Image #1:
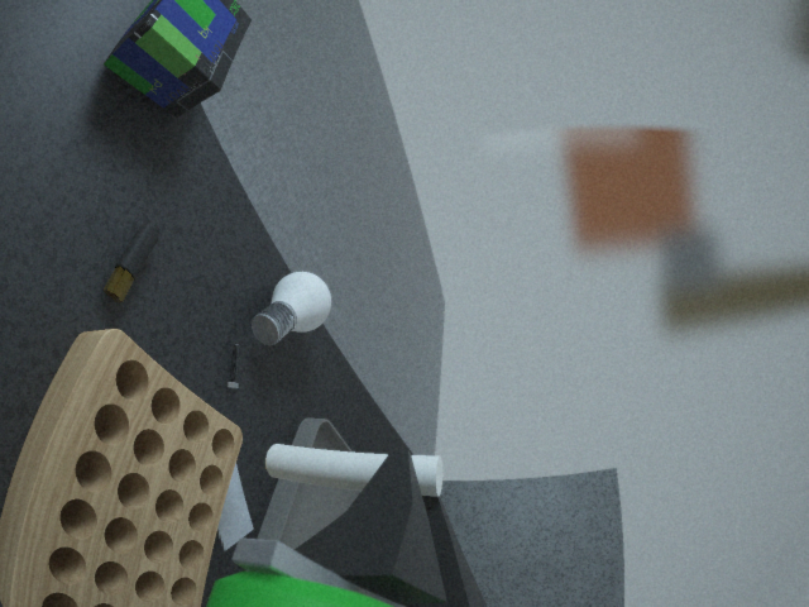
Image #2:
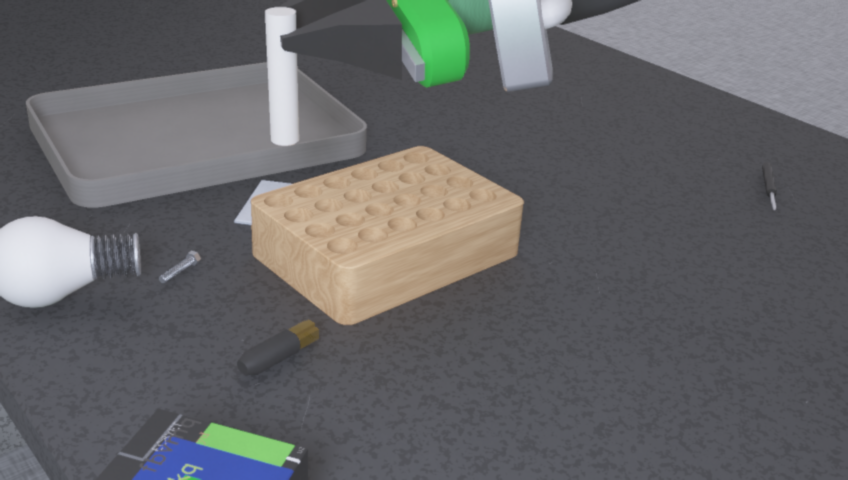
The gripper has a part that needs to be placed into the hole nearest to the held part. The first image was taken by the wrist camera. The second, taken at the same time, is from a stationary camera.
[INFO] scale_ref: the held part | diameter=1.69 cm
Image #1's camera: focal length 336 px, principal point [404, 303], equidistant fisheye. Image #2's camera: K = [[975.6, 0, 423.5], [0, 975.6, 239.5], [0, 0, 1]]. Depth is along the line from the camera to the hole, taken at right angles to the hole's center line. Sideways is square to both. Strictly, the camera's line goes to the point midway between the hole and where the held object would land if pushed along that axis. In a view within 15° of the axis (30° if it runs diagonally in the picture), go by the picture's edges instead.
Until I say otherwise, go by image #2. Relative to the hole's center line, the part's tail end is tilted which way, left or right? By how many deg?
left, 1°

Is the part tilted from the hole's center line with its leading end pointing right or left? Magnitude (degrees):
right, 1°

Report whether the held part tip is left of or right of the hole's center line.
right

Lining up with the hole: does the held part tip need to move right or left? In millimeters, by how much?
left, 4.8 mm

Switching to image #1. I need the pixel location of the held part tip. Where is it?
[274, 460]

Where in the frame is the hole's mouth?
[223, 444]

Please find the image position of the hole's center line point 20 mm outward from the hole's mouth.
[249, 449]

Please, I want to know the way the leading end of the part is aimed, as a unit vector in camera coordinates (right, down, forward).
[-0.97, 0.08, 0.24]

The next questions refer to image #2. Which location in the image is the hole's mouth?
[278, 200]

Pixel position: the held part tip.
[285, 140]

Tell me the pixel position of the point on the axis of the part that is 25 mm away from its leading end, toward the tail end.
[283, 101]

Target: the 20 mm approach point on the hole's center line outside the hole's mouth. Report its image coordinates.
[277, 171]

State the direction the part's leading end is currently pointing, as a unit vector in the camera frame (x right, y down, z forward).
[-0.04, 0.87, 0.49]

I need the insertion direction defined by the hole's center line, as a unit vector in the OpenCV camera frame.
[-0.05, 0.86, 0.50]

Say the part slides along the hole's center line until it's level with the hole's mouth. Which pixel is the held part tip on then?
[286, 200]

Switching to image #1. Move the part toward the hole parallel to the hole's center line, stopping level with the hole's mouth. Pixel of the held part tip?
[218, 448]

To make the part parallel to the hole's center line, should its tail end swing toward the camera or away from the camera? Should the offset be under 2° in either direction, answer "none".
none
